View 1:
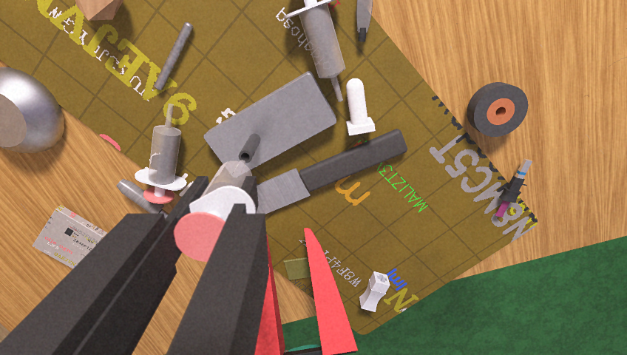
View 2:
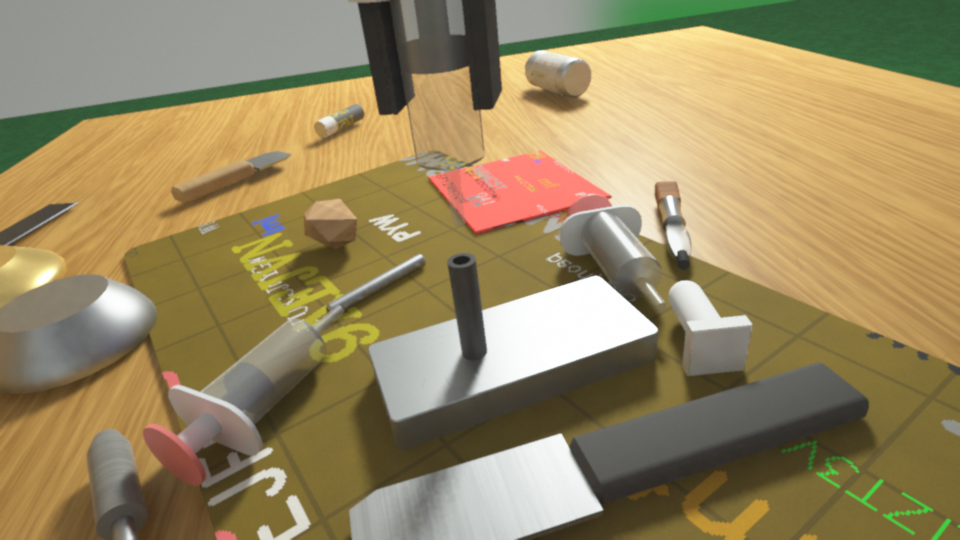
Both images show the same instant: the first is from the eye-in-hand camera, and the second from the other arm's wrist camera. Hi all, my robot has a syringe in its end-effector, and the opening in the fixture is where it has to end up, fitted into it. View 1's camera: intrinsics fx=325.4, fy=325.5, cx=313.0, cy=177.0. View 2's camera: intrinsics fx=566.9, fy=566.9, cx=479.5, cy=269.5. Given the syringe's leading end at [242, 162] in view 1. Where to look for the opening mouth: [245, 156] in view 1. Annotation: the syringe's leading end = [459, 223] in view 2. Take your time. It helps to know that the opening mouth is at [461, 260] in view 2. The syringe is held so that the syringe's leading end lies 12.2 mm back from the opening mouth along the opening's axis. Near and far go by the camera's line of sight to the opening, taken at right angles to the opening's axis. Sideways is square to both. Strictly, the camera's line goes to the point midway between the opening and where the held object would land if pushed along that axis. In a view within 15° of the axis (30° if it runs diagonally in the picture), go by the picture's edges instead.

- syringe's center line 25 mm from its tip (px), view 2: [448, 142]
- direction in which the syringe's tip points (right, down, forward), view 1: [0.00, -0.43, 0.90]
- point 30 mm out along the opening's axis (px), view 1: [234, 176]
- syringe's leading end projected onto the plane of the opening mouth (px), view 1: [246, 155]
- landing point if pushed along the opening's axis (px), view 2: [464, 258]
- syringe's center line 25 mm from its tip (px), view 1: [233, 180]
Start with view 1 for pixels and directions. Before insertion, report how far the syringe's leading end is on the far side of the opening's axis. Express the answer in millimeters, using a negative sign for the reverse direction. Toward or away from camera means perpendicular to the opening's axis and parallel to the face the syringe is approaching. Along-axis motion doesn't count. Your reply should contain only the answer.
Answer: -1.2
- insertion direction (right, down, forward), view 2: [0.11, 0.85, 0.51]
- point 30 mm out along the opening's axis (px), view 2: [448, 168]
